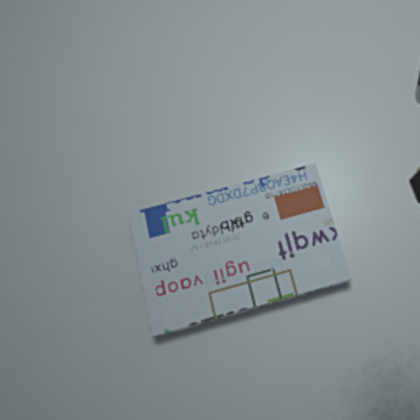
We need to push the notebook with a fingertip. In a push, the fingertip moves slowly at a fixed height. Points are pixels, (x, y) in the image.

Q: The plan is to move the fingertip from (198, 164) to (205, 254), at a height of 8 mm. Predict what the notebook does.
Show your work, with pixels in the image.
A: In the image, it goes mostly down.
The center of mass is at (239, 247).
The push's line passes left of the center of mass.
Pushing down, left of the center of mass, turns it counterclockwise.
Answer: It slides, and turns counterclockwise by about 20° (seen from above).
